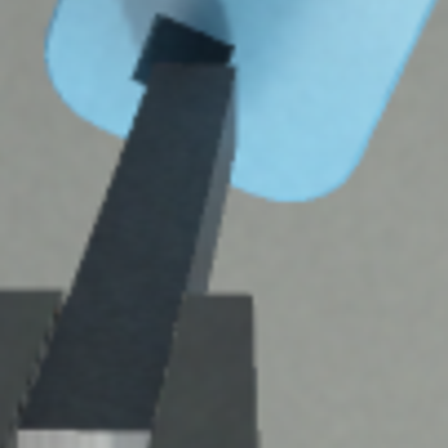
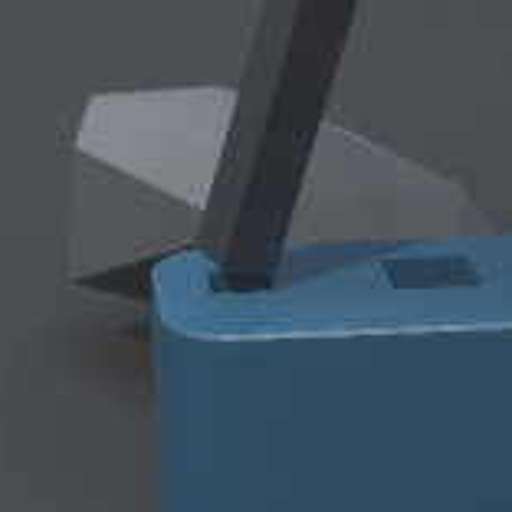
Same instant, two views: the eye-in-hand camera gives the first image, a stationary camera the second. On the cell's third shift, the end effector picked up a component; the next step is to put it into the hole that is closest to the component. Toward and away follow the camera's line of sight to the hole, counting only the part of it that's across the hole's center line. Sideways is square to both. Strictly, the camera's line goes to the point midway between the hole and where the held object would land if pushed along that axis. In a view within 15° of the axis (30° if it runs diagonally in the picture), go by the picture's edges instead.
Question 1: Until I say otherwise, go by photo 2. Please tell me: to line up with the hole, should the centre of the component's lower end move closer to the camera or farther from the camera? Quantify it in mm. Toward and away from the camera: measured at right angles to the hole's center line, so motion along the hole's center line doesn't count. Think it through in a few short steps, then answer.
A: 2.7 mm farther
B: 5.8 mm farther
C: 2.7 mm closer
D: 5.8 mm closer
Photo 2: leading end at (234, 259), hole at (240, 280)
Photo 1: leading end at (195, 104), hole at (182, 63)
Let g be the gap along the axis, d the offset away from photo 2's camera, and s the offset to the right in photo 2
s ≈ -0.8 mm
In photo 2 it looks 2.6 mm out along the axis: 0.94 g + 0.35 d = 2.6
In photo 1 it looks 2.7 mm across the axis (right is positive): -1.0 d + 0.04 s = 2.7
Solving: g = 3.8 mm, d = -2.7 mm
So: A

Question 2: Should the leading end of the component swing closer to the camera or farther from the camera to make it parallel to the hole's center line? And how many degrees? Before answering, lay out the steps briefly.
If it were straight, the component would be seen about 70° from end-on
It's seen about 69° from end-on
Its tail end leans 70 - 69 = 1° closer to the camera, so its leading end points farther from the camera
So: 1° closer

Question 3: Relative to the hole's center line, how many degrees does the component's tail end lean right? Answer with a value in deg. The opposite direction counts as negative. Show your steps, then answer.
Leading end at (234, 259)
30 mm back along its center line: (300, 35)
If it were straight, that would be at (231, 25)
The difference has a component of 68.9 px right
At about 8.35 px/mm, that's 68.9 / 8.35 = 8.3 mm
Its tail end leans asin(8.3 / 30) = 16° that way, so its leading end points left
So: 16

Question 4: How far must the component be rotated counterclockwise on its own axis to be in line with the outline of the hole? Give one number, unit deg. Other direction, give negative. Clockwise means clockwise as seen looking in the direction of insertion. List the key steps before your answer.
Across its leading end, its midline runs from (207, 258) to (260, 261)
Matched to the hole, that would run from (204, 253) to (263, 266)
So it's rolled about 22° counterclockwise
So: -22

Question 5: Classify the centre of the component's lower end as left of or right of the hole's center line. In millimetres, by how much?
0.8 mm left
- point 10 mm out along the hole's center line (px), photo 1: (155, 119)
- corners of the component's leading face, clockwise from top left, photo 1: (154, 63), (237, 65), (237, 145), (154, 143)
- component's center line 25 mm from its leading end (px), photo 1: (168, 200)
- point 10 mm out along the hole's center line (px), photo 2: (239, 205)
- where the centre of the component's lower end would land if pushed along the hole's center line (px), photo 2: (234, 288)
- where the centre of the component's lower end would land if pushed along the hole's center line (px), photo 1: (205, 83)

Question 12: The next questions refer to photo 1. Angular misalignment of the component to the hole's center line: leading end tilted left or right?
left

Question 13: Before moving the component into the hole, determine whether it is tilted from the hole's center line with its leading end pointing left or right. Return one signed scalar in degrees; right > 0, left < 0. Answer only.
-3
